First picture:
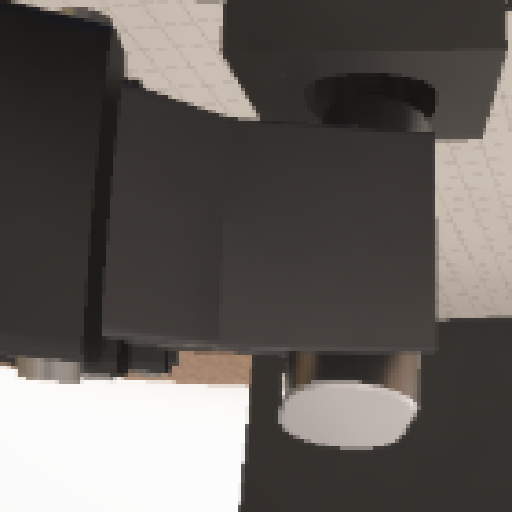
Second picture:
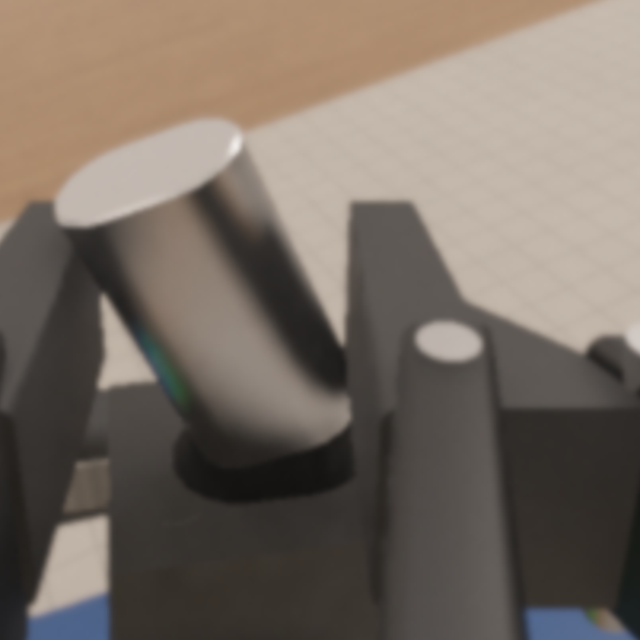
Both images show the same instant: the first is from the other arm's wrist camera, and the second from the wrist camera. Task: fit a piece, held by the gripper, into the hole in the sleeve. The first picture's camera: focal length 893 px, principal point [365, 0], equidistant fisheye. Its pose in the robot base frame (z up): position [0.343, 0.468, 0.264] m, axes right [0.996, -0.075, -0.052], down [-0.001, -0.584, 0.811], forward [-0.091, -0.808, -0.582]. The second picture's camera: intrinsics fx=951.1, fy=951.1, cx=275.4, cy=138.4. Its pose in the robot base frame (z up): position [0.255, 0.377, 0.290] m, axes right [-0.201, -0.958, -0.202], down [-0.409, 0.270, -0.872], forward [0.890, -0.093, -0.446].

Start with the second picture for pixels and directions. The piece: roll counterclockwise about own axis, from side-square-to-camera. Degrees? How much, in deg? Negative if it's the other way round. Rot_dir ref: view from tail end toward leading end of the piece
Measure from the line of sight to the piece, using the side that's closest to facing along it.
-19
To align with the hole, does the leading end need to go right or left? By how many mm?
1 mm left
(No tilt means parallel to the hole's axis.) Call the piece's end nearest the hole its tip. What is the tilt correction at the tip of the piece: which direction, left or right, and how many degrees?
Left, 22°
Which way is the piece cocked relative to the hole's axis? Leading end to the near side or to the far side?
far side
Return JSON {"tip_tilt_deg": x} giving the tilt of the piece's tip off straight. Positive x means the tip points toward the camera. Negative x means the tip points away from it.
{"tip_tilt_deg": -7}
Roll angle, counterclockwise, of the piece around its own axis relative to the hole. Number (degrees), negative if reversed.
-10
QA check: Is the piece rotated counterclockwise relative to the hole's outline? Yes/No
No
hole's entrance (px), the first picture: [370, 103]
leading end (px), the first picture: [370, 144]
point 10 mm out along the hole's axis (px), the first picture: [370, 186]
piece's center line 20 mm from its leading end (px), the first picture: [356, 297]
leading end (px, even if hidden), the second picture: [279, 413]
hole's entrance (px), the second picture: [269, 448]
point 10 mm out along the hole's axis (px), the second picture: [269, 374]
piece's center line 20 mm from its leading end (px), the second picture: [204, 277]
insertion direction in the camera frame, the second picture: [0.00, 0.92, 0.39]
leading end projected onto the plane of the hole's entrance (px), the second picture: [279, 448]
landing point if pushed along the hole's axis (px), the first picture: [370, 105]
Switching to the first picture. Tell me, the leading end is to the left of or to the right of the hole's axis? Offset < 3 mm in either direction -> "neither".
neither
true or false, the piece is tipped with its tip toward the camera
false
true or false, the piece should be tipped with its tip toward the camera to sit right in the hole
true
